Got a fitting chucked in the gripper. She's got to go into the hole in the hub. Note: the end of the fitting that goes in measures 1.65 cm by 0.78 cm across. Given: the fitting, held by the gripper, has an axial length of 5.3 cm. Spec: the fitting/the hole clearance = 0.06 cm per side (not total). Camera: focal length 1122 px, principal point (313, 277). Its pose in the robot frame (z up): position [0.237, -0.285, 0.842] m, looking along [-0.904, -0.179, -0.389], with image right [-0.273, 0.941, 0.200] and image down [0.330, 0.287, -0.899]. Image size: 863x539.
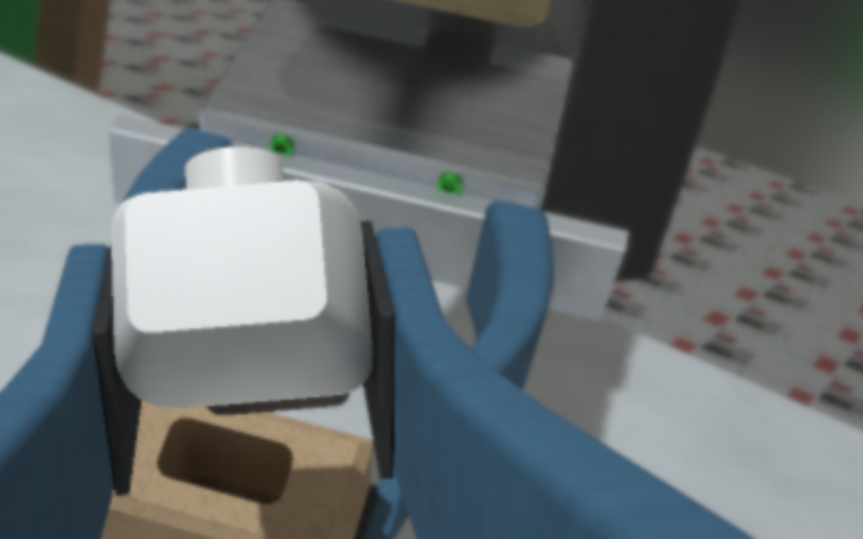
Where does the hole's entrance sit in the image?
(225, 460)

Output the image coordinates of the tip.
(279, 382)

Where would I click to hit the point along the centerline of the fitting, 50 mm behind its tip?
(228, 265)

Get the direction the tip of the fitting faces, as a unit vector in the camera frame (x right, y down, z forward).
[0.05, 0.26, 0.96]

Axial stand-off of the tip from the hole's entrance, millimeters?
22.4 mm

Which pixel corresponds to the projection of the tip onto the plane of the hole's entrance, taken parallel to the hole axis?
(285, 452)

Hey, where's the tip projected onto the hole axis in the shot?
(209, 391)

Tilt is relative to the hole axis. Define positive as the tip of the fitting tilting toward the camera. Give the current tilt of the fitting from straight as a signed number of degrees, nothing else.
-14

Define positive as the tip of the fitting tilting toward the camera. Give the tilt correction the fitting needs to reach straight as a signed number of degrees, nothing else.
14

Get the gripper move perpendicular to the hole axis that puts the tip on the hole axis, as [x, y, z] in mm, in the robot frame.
[2.9, -7.2, -2.3]

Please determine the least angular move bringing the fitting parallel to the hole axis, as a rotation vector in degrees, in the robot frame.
[2, -14, -2]

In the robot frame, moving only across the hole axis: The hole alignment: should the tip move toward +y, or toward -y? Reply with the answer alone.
-y

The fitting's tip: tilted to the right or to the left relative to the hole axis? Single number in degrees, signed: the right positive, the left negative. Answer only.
4

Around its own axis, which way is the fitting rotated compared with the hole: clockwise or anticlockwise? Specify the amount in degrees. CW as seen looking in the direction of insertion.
anticlockwise, 20°

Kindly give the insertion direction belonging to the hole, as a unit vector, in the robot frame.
[-0.62, 0.00, -0.78]
